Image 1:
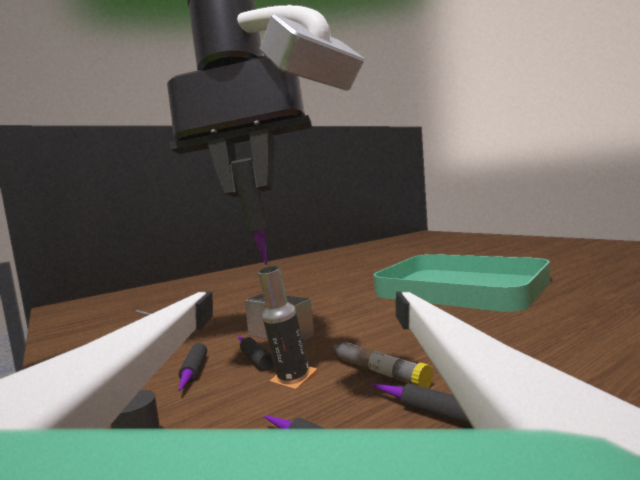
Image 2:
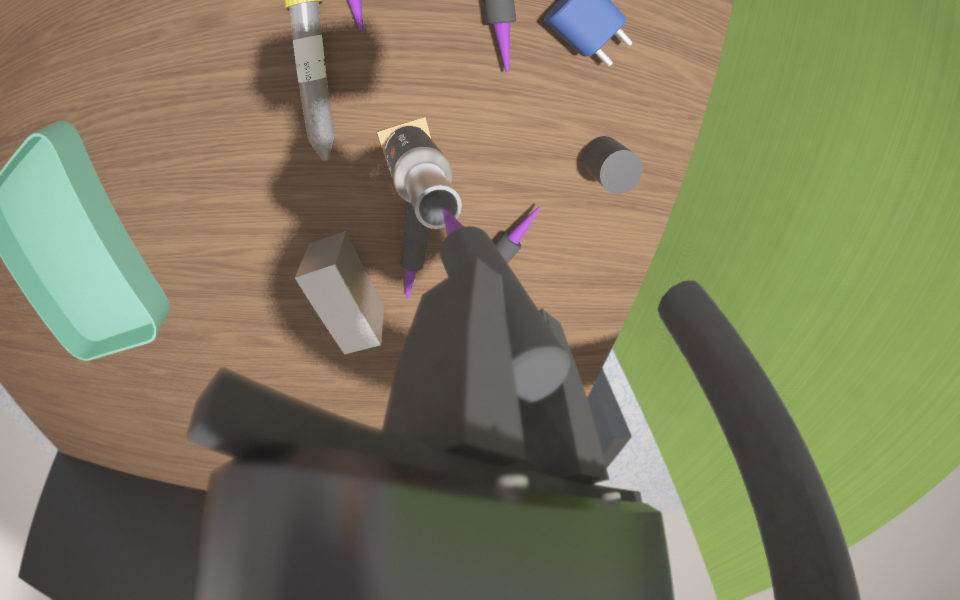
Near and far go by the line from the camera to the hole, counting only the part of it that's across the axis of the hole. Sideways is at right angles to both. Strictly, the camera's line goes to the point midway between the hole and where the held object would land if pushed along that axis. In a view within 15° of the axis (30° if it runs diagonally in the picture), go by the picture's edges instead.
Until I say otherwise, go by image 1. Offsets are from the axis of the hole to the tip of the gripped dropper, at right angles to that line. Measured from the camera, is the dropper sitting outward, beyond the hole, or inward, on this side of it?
Inward
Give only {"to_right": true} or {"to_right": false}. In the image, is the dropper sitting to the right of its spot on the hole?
{"to_right": false}
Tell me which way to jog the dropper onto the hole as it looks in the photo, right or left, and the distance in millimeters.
Right, 1 millimeter
